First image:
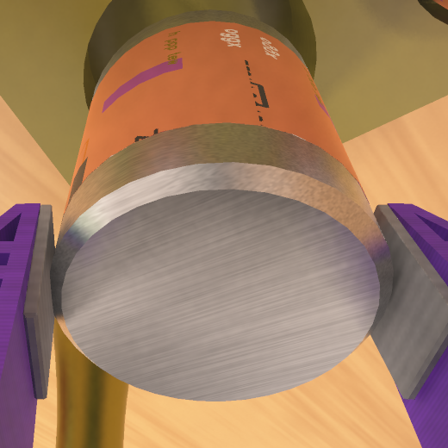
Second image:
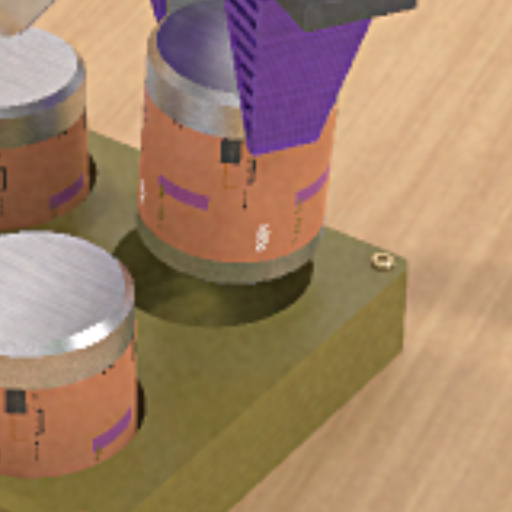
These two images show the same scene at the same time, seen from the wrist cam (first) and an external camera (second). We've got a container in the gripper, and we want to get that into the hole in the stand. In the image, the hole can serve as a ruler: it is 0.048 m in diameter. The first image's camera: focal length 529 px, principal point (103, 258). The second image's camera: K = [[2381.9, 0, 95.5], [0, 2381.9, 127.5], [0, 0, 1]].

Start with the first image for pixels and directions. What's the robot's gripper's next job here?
Swing the container's tail end 5° right, pivoting on its leading end. Move the container 2 mm right and 4 mm toward the camera. Then guide it straight in.
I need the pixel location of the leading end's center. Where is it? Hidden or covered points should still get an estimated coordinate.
(198, 120)
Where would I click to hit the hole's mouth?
(197, 81)
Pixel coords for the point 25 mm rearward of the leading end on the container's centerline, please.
(203, 192)
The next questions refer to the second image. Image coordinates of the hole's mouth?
(211, 265)
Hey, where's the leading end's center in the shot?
(228, 230)
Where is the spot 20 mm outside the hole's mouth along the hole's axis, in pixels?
(211, 195)
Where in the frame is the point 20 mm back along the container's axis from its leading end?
(234, 161)
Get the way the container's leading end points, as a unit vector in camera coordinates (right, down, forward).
[-0.04, 0.81, 0.58]
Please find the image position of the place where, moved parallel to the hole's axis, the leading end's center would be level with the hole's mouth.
(228, 262)
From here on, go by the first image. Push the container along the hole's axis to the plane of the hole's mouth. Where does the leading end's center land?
(194, 101)
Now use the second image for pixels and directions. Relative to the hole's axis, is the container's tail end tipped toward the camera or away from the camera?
Toward
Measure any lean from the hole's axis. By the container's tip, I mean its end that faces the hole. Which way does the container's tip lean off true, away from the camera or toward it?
Away
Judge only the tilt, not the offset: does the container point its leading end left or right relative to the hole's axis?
Left
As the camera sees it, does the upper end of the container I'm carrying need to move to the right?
No
